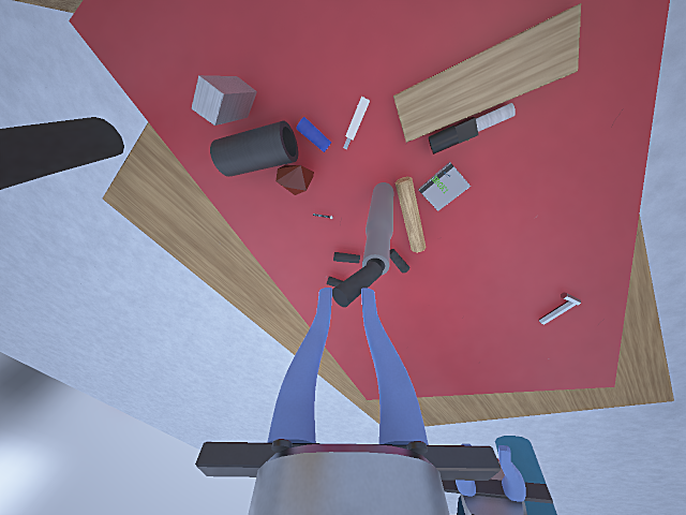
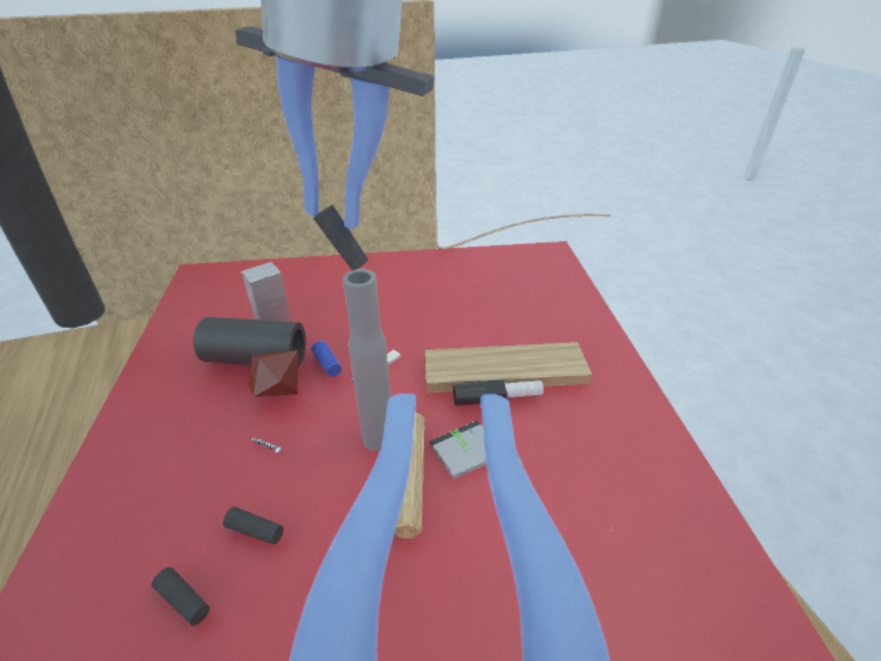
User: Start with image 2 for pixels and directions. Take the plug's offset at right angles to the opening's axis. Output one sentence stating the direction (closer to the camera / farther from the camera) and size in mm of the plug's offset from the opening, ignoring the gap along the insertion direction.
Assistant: The plug is 2 mm farther from the camera.
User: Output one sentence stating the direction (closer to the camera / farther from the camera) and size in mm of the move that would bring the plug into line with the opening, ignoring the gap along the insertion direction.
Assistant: Move it 2 mm closer to the camera.
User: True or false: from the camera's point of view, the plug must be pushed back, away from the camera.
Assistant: False
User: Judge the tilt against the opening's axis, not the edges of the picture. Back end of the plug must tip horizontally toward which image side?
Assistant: Right
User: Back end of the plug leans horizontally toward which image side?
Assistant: Left
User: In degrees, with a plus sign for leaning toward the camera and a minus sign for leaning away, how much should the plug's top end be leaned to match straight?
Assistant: +17°
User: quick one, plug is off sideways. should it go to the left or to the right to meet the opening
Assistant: to the left
